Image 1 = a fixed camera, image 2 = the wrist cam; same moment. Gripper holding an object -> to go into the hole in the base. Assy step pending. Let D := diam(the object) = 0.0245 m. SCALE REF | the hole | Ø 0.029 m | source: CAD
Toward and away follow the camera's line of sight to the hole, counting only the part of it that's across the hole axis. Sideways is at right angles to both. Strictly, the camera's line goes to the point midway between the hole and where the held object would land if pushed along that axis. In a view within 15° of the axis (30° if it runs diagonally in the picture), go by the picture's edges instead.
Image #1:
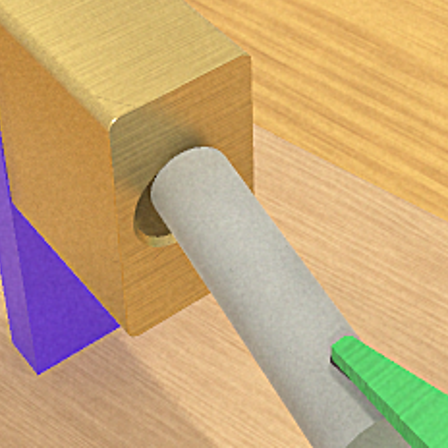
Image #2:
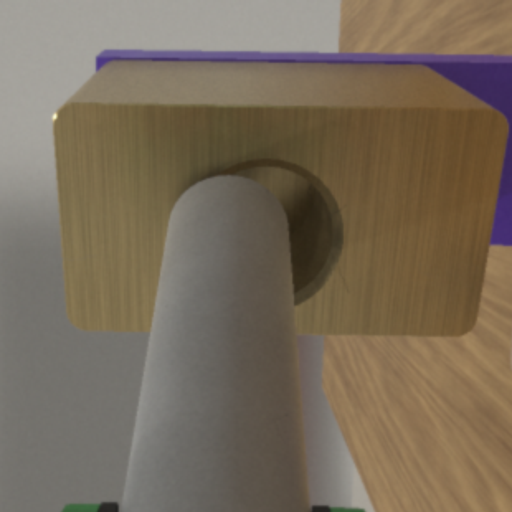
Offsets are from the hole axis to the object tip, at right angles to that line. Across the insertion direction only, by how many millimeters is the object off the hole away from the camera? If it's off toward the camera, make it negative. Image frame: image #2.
-2.7 mm
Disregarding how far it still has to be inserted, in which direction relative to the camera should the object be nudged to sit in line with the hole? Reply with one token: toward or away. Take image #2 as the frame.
away
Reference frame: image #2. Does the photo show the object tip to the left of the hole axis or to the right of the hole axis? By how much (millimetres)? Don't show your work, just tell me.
Left, 7.3 mm
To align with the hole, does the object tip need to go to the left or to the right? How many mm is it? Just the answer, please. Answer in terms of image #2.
Right, 7.3 mm
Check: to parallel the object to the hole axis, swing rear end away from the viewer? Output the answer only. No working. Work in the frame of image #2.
No
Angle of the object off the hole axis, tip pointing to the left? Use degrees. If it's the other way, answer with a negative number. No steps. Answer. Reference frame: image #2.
-2
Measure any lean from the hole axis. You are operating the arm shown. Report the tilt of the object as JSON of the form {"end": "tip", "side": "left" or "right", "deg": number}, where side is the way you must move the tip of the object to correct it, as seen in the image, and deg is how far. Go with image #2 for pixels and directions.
{"end": "tip", "side": "left", "deg": 2}
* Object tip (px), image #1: (190, 181)
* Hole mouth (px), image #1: (181, 199)
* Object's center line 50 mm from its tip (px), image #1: (273, 301)
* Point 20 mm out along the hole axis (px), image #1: (222, 240)
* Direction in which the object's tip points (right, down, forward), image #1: [-0.46, -0.51, 0.72]
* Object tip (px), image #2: (228, 232)
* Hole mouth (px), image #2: (264, 239)
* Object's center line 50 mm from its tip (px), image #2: (221, 377)
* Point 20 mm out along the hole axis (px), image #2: (268, 271)
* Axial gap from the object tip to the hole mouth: 2.3 mm
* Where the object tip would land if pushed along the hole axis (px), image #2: (228, 229)
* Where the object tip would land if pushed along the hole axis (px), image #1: (185, 177)
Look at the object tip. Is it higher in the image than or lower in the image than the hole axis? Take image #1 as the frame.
Higher
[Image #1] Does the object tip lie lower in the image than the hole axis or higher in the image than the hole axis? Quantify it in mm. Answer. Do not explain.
Higher, 5.3 mm
